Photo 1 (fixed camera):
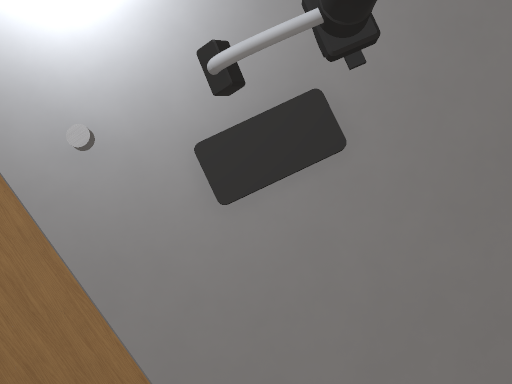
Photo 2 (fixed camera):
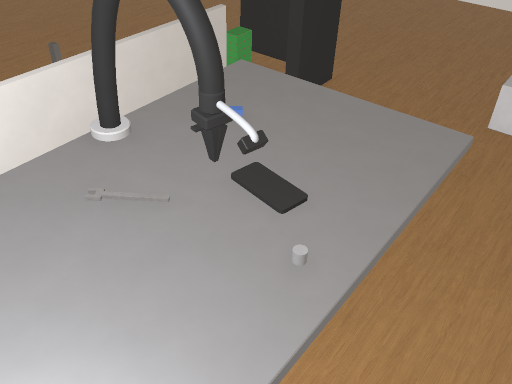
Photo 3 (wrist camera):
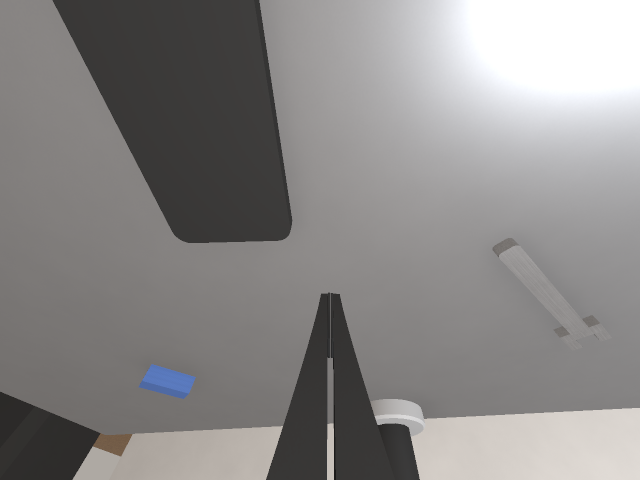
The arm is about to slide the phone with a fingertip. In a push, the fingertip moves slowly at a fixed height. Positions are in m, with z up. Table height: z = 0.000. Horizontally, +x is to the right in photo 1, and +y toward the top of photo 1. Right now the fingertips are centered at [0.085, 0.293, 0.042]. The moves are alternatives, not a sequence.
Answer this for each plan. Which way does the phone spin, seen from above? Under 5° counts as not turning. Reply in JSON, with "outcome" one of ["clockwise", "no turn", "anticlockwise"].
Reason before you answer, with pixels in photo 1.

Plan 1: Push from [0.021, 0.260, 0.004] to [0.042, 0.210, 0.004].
Center of mass: [270, 146]
Path: [268, 90] to [287, 134]
Looking along the push, its line passes 0.023 m left of the center of mass.
Pushing on the left turns it clockwise.
Answer: {"outcome": "clockwise"}

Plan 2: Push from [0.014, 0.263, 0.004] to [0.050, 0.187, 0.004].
Center of mass: [270, 146]
Path: [262, 87] to [295, 155]
Looking along the push, its line passes 0.021 m left of the center of mass.
Pushing on the left turns it clockwise.
Answer: {"outcome": "clockwise"}

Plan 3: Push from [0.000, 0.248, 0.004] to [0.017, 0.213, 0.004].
Center of mass: [270, 146]
Path: [249, 100] to [264, 132]
Looking along the push, its line passes 0.002 m left of the center of mass.
That leaves almost no lever to turn it.
Answer: {"outcome": "no turn"}

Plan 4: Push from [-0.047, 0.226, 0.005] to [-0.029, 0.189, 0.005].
Center of mass: [270, 146]
Path: [206, 119] to [222, 152]
Looking along the push, its line passes 0.050 m right of the center of mass.
Pushing on the right turns it counterclockwise.
Answer: {"outcome": "anticlockwise"}

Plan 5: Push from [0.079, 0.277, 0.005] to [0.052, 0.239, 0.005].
Center of mass: [270, 146]
Path: [320, 74] to [296, 108]
The line of the push goes through the center of mass.
The fingertip meets that side 50° from head-on, so it slides along it, and the force ends up left of the center of mass.
That turns it clockwise.
Answer: {"outcome": "clockwise"}

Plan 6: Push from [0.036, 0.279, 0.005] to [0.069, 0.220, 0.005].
Center of mass: [270, 146]
Path: [281, 72] to [312, 124]
Looking along the push, its line passes 0.052 m left of the center of mass.
Pushing on the left turns it clockwise.
Answer: {"outcome": "clockwise"}
